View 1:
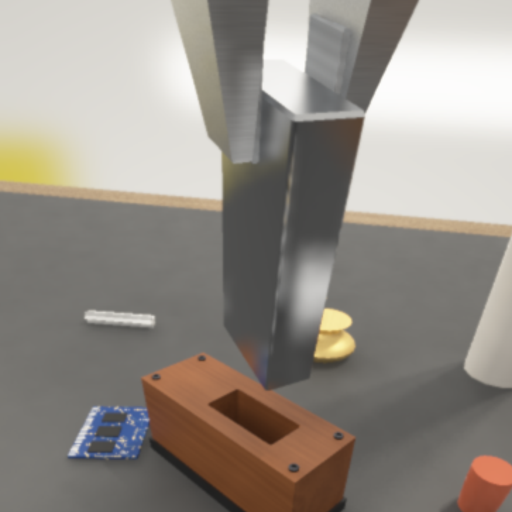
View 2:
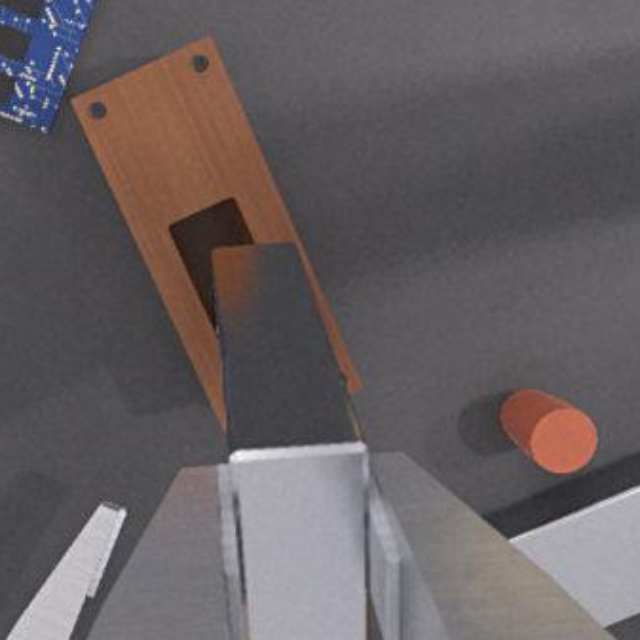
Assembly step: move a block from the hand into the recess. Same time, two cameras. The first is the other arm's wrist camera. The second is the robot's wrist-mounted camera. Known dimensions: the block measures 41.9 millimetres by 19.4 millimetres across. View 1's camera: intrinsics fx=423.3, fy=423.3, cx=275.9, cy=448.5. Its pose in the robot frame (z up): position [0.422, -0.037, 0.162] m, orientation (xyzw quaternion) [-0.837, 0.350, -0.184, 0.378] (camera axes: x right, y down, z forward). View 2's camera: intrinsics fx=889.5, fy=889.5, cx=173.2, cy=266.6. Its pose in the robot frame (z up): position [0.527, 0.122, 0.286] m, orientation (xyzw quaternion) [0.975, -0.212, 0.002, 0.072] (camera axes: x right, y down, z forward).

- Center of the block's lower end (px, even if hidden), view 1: [264, 351]
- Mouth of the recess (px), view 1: [252, 414]
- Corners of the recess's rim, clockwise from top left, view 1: [206, 404], [237, 388], [301, 426], [270, 445]
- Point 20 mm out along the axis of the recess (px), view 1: [253, 377]
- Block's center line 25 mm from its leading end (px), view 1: [269, 297]
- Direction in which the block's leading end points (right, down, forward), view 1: [-0.09, 0.59, 0.80]
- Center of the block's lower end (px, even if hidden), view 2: [258, 326]
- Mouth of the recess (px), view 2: [231, 281]
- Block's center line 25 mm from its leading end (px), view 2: [268, 377]
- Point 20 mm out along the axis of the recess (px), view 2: [239, 293]
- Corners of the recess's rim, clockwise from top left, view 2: [165, 226], [233, 195], [296, 335], [229, 365]
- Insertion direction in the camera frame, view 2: [-0.03, -0.14, 0.99]
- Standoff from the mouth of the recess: 34.4 mm
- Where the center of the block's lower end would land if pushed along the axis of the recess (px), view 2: [242, 300]
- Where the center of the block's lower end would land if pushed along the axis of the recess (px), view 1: [262, 420]

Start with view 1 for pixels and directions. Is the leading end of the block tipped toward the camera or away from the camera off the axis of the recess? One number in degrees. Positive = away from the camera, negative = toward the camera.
13

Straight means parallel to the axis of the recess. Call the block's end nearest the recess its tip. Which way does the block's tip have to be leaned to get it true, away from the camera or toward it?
Toward

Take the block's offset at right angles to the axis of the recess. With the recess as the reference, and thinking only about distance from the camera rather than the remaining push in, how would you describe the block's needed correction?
Further from the camera

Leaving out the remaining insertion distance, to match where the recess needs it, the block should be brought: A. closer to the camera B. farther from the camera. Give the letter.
B

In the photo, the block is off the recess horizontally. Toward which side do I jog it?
The left side

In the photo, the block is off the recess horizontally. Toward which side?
The right side

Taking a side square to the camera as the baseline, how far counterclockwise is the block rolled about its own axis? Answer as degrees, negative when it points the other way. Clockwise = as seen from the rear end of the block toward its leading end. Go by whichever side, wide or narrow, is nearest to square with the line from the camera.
29

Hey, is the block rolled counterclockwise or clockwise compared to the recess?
Clockwise

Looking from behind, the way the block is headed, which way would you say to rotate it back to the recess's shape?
Counterclockwise.

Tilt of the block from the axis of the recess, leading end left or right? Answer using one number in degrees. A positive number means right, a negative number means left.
-3

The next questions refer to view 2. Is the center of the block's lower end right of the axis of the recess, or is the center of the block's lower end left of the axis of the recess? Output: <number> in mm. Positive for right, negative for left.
3.0

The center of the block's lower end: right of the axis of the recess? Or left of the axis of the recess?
Right
